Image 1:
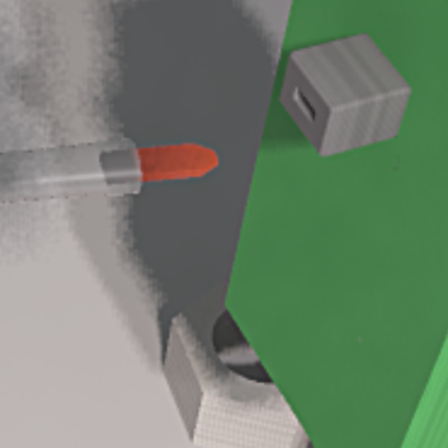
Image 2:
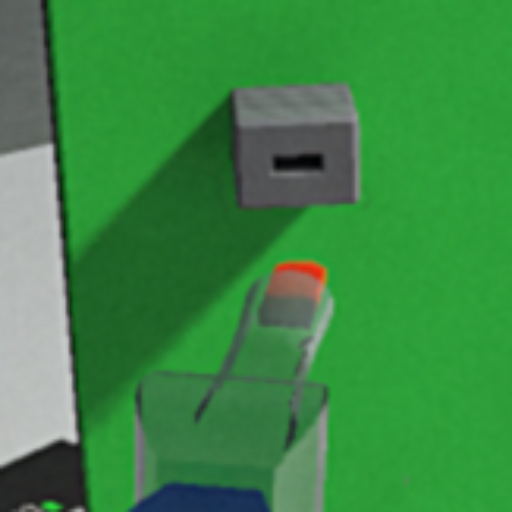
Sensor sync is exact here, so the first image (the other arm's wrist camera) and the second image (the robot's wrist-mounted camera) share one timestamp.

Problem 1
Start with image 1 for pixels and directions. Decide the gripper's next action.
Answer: Swing the grasped part's tail end 9° toward the bottom of the picture and 5° toward the viewer, pivoting on its tip. Twist it 4° anticlockwise, as seen from its tail end. Move the grasped part 2.8 mm toward the top of the picture and 3.5 mm toward the viewer. Then push it straight in.
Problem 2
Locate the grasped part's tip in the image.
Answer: [215, 158]
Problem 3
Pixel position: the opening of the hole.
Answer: [304, 105]
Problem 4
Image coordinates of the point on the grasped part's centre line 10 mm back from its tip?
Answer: [121, 166]
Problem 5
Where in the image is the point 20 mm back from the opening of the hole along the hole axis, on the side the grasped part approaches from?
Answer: [123, 153]
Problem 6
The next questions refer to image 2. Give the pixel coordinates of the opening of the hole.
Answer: [297, 164]
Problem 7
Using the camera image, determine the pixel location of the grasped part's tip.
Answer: [303, 265]
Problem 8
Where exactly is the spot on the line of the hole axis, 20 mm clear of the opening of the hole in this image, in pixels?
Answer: [316, 257]
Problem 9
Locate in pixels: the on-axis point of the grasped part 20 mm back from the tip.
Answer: [268, 362]
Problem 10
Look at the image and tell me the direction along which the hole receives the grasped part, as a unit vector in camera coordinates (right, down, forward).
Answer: [-0.04, -0.52, 0.85]
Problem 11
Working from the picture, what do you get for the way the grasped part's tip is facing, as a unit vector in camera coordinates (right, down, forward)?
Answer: [0.14, -0.48, 0.87]
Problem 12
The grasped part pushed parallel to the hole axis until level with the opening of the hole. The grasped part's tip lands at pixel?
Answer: [295, 222]
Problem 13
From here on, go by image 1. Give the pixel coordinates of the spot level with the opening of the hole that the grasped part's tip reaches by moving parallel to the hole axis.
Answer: [295, 136]
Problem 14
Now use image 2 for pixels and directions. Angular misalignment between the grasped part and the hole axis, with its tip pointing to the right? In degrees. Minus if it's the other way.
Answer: +10
